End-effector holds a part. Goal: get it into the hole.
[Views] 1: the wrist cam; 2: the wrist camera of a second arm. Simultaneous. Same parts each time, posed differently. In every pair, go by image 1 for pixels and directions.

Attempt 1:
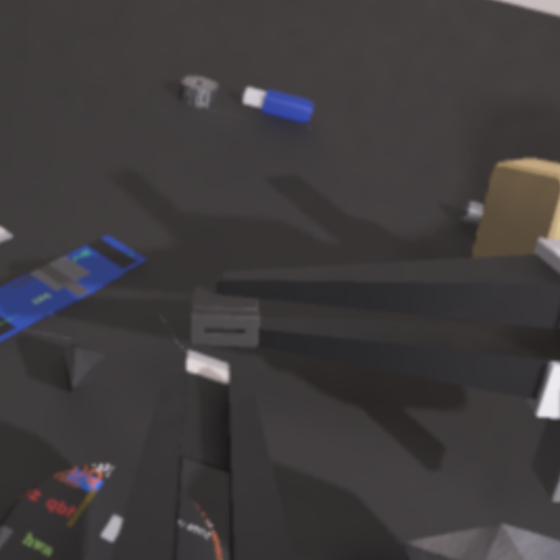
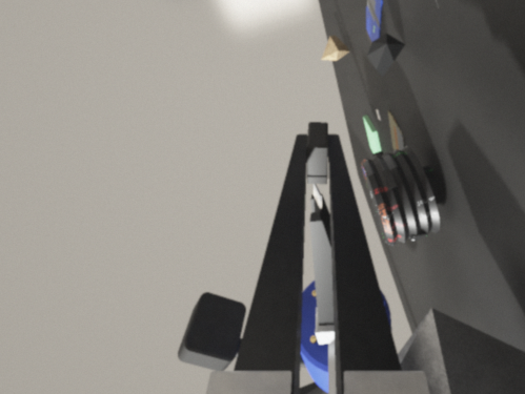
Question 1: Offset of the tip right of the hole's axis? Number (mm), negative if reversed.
-4.0

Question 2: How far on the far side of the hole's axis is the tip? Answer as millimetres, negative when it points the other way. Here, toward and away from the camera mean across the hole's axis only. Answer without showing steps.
-0.2

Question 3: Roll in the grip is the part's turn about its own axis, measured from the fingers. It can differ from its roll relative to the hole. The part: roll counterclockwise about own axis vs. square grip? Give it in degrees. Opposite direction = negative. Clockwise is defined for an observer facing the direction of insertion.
-21

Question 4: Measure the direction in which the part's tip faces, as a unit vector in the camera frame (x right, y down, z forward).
[0.03, -0.47, 0.88]

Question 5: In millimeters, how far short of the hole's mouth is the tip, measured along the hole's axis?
17.4 mm

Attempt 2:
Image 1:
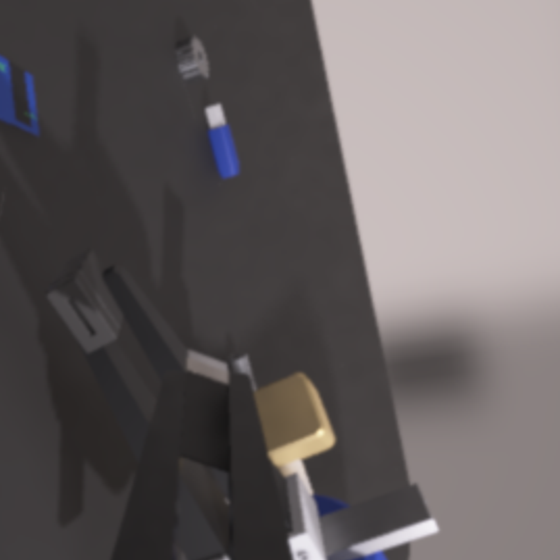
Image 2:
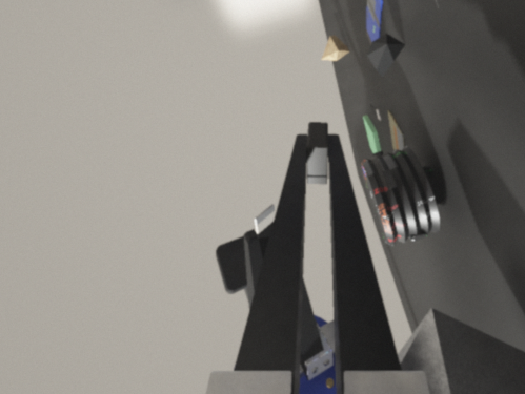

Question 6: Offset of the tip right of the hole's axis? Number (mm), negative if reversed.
34.2

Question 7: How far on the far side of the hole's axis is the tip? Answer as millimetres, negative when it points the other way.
2.8

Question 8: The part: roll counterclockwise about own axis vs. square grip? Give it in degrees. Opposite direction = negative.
-22

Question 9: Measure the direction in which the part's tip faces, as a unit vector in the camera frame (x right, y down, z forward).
[0.03, -0.47, 0.88]

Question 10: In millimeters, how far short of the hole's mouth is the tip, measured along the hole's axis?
1.4 mm

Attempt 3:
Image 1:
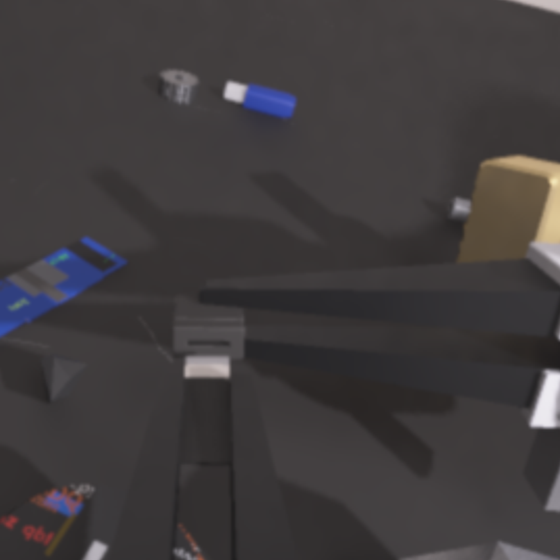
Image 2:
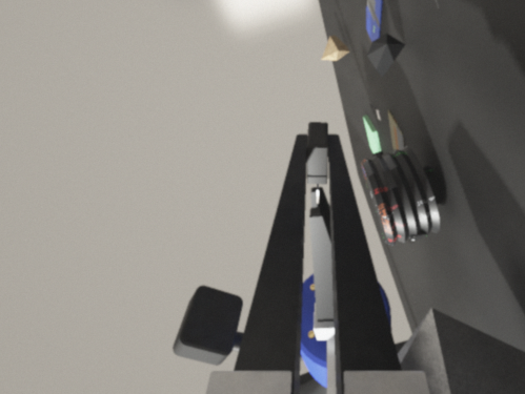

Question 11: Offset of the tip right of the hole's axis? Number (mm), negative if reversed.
0.0

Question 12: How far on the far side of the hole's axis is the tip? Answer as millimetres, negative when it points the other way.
0.0

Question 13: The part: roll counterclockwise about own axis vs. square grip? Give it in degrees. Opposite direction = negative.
0

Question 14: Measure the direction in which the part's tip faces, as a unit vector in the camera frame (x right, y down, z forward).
[0.03, -0.47, 0.88]

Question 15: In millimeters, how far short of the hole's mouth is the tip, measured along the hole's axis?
8.5 mm

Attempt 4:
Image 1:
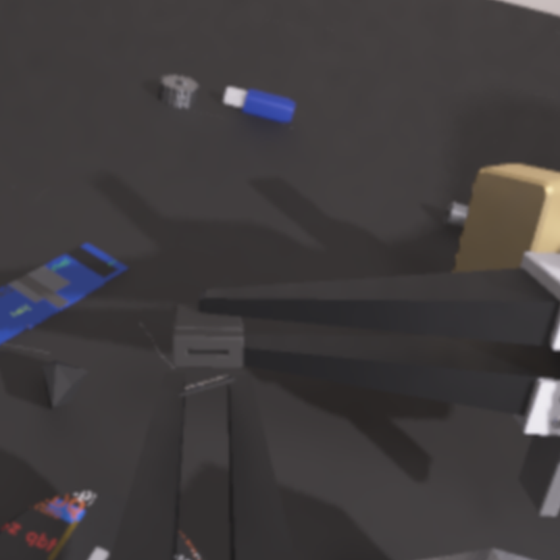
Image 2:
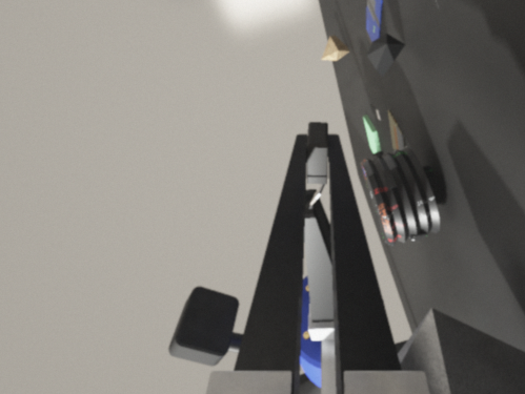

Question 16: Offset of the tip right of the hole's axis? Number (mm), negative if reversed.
0.1

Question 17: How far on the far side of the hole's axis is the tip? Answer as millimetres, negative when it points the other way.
2.6

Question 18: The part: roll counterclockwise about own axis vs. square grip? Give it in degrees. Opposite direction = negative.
18

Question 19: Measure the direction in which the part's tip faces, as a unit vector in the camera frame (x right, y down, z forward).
[0.02, 0.03, 1.00]

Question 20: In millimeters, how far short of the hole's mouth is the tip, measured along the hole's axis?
12.2 mm

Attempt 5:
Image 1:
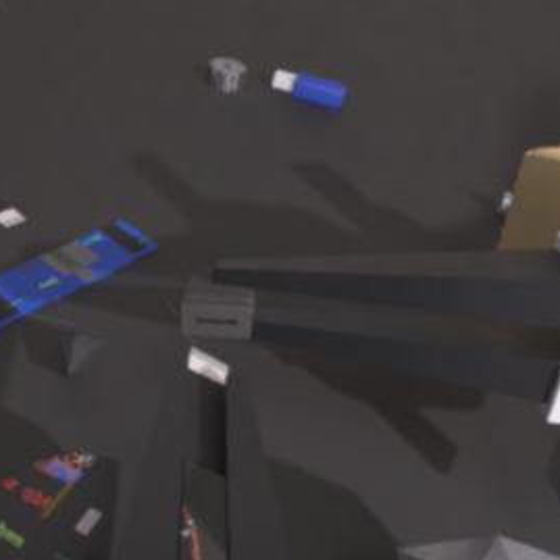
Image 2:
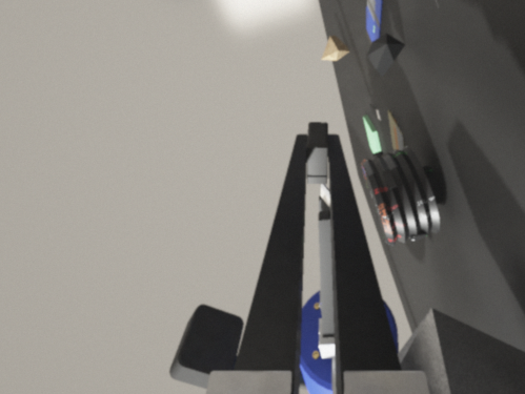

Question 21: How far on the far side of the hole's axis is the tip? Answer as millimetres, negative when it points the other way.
4.6

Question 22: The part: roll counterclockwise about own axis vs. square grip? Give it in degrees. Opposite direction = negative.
-29

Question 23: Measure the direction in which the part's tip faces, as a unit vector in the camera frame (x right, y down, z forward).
[0.06, -0.48, 0.88]

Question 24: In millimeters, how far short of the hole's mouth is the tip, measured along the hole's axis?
12.3 mm
